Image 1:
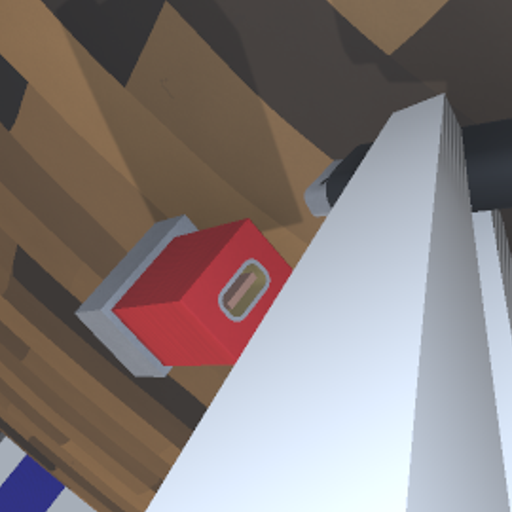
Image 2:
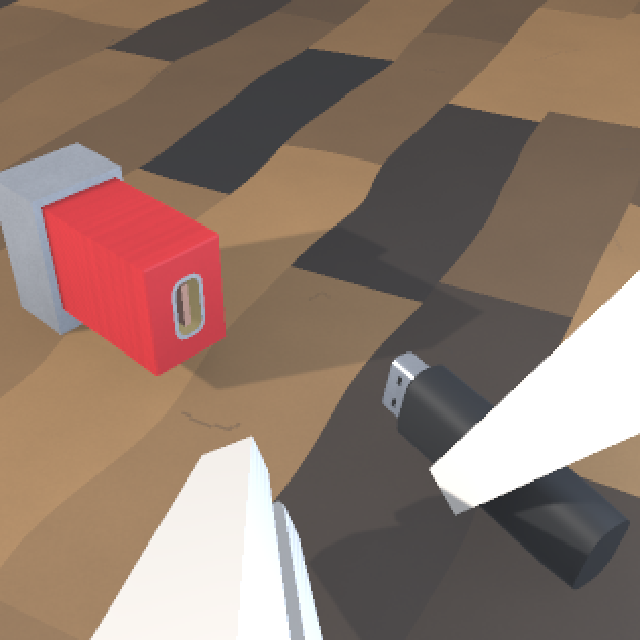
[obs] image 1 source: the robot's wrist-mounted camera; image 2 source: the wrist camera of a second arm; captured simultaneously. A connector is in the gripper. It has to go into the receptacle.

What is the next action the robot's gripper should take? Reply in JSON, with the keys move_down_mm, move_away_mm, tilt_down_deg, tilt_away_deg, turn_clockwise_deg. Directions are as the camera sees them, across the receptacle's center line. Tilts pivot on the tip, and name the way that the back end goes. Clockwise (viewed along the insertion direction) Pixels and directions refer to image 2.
{"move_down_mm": 8.9, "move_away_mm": -13.5, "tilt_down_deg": -9, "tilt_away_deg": 3, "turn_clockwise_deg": -6}

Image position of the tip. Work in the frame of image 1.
(325, 188)

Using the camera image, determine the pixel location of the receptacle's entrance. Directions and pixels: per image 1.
(244, 290)

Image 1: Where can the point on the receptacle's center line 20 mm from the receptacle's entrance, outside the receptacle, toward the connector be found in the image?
(301, 281)

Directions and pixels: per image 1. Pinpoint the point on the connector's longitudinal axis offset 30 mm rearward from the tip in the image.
(472, 167)

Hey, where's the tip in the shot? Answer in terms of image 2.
(396, 378)

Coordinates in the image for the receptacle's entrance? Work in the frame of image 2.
(188, 307)

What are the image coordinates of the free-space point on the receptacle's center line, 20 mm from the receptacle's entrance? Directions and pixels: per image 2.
(258, 351)

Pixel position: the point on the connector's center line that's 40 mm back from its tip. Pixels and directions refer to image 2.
(561, 521)

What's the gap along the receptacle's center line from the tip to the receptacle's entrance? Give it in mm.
40.1 mm

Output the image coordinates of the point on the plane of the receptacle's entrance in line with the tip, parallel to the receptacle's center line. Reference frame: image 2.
(248, 291)

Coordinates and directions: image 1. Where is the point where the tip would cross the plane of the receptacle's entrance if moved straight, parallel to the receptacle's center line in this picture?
(206, 221)

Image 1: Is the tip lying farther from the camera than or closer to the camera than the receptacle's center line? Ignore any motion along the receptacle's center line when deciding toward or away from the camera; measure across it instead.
Closer
